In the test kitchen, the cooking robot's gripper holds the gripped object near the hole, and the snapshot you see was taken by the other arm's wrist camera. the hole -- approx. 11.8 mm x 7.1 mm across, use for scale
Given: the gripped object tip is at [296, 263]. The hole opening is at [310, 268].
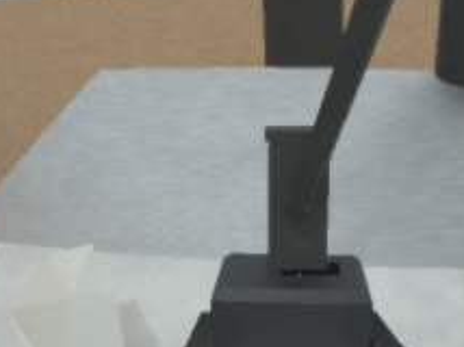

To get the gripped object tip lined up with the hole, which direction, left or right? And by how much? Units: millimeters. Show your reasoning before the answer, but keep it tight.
Tip at [296, 263], hole at [310, 268]
Gap along the axis ≈ 0.8 mm
Pushed straight in, it lands at [296, 267]
Its miss has a component of 13.7 px left
Scale that way ≈ 5.04 px/mm
Offset = 13.7 / 5.04 = 2.7 mm
=> 2.7 mm right

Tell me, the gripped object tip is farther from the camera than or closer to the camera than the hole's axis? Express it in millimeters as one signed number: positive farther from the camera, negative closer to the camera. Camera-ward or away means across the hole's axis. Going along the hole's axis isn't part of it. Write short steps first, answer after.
Tip at [296, 263], hole at [310, 268]
Gap along the axis ≈ 0.8 mm
Pushed straight in, it lands at [296, 267]
Its miss has a component of 0.3 px farther from the camera
Scale that way ≈ 1.93 px/mm
Offset = 0.3 / 1.93 = 0.2 mm
=> 0.2

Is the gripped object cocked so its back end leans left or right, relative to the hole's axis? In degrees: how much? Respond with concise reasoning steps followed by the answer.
Tip at [296, 263]
20 mm back along its center line: [298, 165]
If it were straight, that would be at [298, 165]
The difference has a component of 0.0 px left
At about 5.29 px/mm, that's 0.0 / 5.29 = 0.0 mm
Its back end leans asin(0.0 / 20) = 0° that way
=> 0 degrees
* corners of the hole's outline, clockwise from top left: [280, 261], [338, 262], [341, 275], [280, 274]
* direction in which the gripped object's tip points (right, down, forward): [0.00, 0.98, 0.20]
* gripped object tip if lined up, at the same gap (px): [310, 264]
